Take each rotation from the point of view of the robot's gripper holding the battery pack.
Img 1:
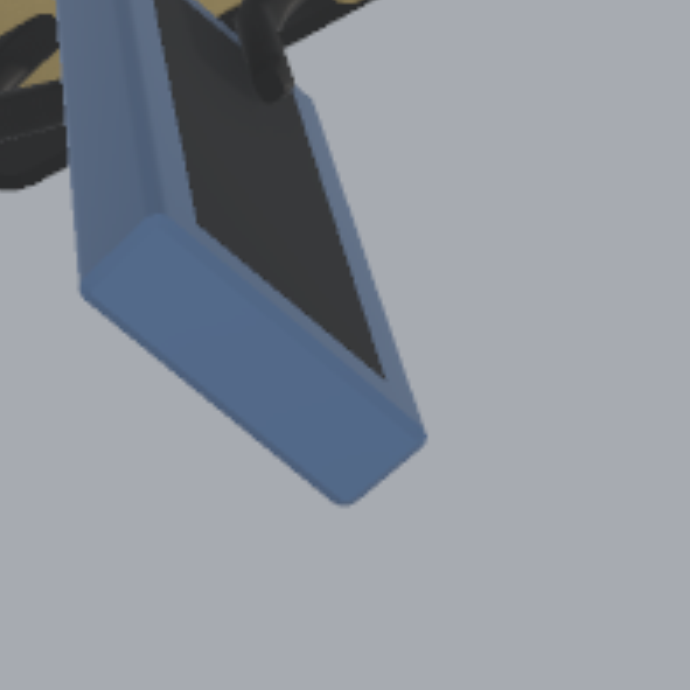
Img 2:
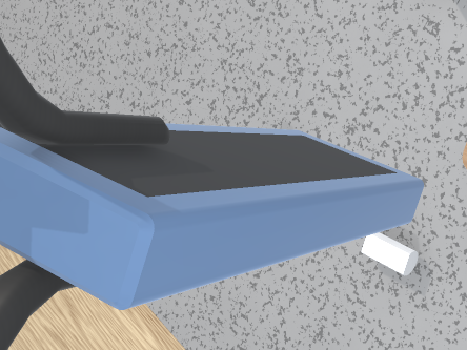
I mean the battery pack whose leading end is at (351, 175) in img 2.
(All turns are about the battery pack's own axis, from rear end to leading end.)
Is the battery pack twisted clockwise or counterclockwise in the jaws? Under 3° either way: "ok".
Clockwise
